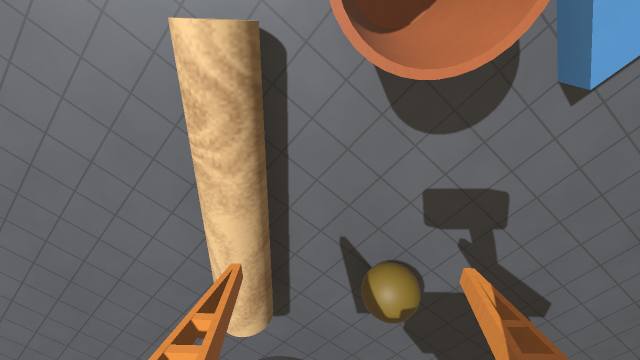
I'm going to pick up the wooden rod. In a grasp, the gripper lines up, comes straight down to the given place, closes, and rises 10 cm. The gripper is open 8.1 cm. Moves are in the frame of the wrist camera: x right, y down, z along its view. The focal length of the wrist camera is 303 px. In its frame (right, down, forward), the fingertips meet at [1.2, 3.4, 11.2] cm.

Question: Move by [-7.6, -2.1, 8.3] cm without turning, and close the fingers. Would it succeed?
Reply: Yes

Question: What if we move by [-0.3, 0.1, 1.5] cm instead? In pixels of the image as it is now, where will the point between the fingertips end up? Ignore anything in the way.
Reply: [339, 265]

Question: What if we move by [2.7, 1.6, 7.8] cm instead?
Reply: [381, 259]

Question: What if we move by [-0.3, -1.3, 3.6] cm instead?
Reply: [338, 224]

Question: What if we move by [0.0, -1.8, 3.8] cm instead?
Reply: [344, 213]
